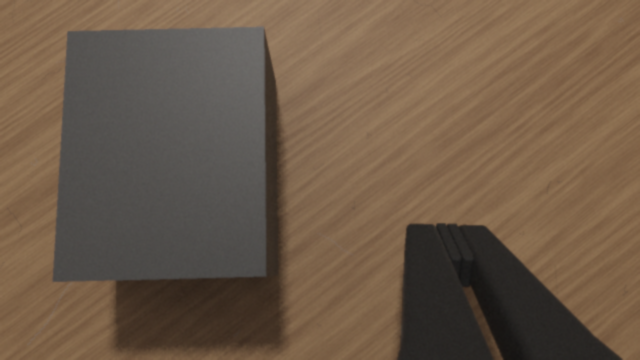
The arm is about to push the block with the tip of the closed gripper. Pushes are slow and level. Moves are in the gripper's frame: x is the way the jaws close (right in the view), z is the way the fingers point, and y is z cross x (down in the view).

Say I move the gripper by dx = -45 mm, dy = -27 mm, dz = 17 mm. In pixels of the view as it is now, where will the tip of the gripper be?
(244, 90)

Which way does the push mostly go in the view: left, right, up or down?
left

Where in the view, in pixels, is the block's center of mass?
(182, 164)

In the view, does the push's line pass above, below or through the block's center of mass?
Above it

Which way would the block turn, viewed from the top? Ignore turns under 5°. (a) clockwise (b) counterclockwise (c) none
b

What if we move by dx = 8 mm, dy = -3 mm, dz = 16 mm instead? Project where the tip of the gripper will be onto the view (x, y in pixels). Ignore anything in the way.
(464, 193)
